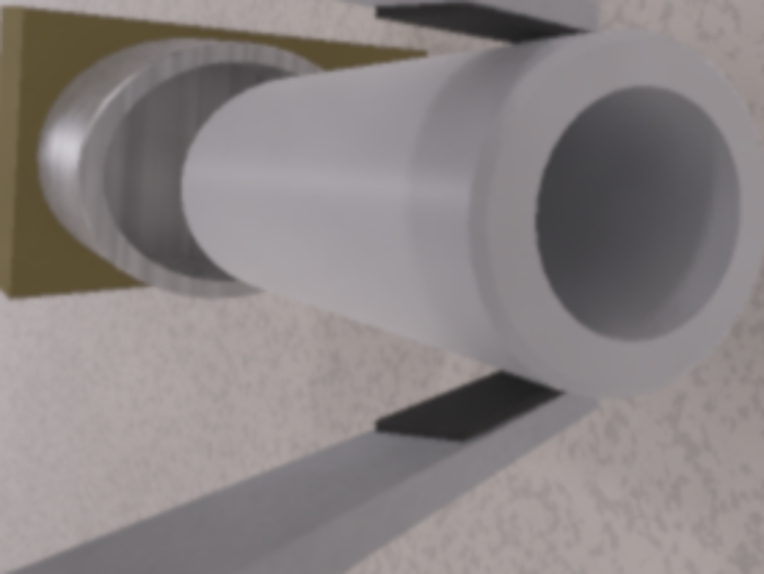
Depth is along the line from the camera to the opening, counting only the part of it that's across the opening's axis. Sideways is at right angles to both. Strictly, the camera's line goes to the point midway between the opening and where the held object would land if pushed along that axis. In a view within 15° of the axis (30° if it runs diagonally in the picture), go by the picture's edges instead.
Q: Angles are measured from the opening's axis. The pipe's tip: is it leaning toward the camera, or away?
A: away

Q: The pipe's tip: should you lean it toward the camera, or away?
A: toward

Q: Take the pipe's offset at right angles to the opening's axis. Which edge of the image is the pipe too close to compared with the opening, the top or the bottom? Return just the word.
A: top

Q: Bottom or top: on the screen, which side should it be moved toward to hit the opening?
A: bottom

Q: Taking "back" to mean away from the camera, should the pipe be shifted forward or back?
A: forward

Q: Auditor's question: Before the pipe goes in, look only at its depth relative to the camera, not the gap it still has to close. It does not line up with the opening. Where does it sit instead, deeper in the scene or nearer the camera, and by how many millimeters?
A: Deeper in the scene, 3.4 mm

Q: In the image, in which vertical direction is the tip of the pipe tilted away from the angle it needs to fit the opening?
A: Down

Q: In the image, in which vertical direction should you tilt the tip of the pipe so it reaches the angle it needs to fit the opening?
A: Up
